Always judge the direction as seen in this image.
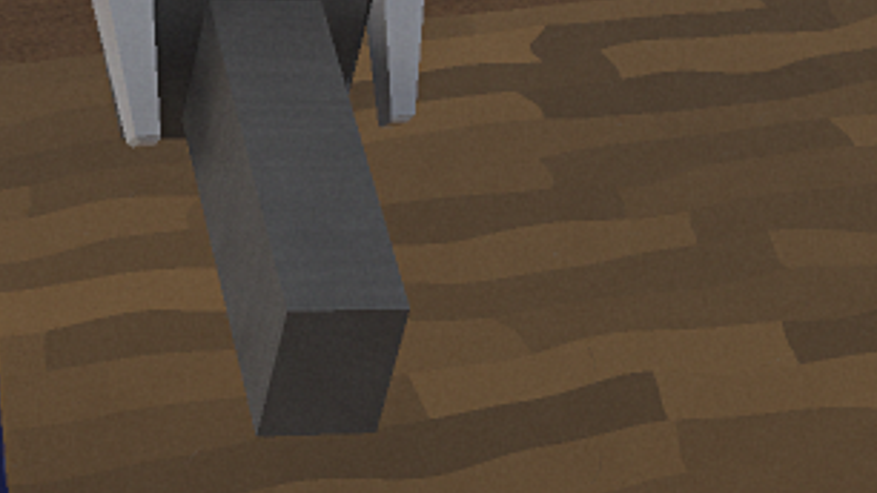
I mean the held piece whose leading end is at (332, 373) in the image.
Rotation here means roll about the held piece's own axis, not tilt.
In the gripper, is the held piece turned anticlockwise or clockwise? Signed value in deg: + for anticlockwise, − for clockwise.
-6.4

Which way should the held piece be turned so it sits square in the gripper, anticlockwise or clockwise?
anticlockwise
